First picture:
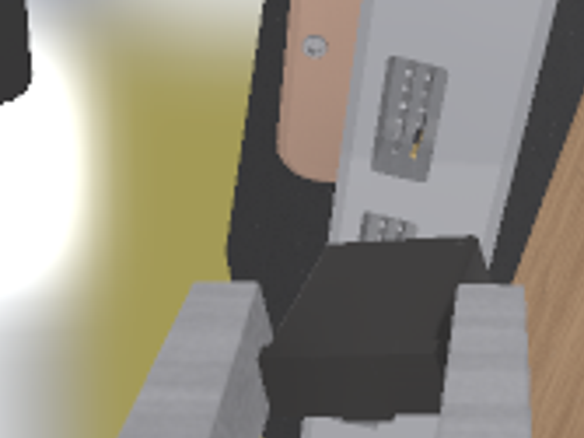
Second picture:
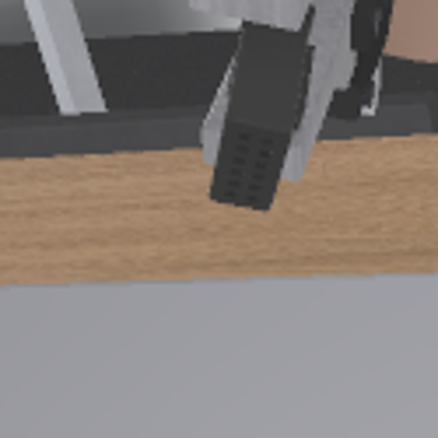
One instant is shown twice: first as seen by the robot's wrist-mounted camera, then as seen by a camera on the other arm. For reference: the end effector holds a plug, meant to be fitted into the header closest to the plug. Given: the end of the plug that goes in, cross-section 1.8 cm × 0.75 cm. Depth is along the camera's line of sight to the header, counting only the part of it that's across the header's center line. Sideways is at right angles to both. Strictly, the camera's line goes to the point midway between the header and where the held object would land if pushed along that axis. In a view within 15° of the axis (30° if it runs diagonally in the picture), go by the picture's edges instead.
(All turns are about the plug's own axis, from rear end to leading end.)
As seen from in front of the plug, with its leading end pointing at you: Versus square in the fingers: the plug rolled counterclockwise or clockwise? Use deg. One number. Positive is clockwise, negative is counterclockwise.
11
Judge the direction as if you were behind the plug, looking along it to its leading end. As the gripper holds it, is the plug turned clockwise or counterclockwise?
counterclockwise
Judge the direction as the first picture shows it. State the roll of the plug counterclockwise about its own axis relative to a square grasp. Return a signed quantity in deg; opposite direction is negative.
11
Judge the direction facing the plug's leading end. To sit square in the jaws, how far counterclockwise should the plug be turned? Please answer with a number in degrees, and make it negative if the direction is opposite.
11
